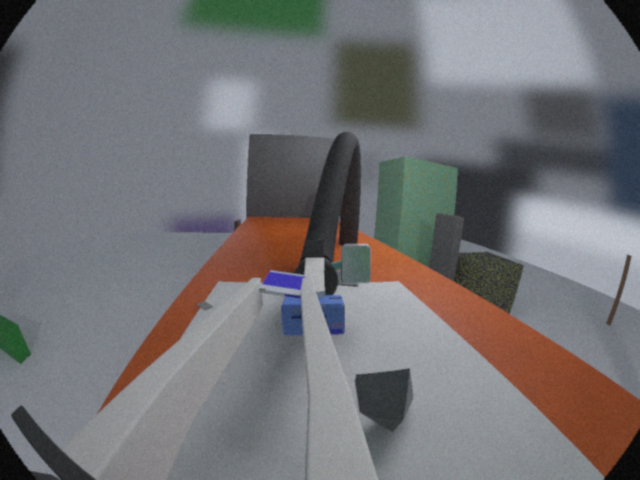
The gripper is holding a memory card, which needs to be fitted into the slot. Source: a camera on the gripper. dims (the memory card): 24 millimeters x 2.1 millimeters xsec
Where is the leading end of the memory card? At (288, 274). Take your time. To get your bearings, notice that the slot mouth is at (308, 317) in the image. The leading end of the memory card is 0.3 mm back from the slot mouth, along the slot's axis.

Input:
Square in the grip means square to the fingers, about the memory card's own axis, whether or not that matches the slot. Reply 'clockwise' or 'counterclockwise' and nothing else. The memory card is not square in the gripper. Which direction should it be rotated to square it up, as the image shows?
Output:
counterclockwise
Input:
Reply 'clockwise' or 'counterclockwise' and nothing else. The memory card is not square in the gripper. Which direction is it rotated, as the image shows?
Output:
clockwise
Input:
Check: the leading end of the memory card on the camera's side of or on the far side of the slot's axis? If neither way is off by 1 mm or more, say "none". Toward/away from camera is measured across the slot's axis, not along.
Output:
camera's side
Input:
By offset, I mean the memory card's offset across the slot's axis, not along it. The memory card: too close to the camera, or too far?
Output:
Too close
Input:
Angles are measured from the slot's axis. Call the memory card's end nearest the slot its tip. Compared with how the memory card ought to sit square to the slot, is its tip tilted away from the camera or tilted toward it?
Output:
Toward it
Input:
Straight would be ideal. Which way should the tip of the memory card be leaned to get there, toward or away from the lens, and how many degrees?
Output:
Away from the lens, 6.8°
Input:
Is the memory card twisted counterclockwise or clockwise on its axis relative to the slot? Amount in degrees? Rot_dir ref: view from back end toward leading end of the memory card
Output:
clockwise, 8.9°
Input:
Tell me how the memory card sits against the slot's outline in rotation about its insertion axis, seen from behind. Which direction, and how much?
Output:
Clockwise, 8.9 degrees
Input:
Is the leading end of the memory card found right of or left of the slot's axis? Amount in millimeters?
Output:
left, 21 mm
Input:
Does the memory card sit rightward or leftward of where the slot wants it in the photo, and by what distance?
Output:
Leftward, 21 mm
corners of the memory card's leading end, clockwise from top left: (270, 270), (305, 275), (305, 278), (270, 273)
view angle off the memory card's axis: 21.2°
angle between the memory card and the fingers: 0.5°
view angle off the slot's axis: 23.6°
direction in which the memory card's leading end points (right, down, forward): [0.00, -0.19, 0.98]
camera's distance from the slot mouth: 16.5 cm
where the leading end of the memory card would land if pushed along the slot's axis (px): (288, 274)
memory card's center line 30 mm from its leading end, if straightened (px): (281, 286)
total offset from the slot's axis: 34 mm
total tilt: 6.9°
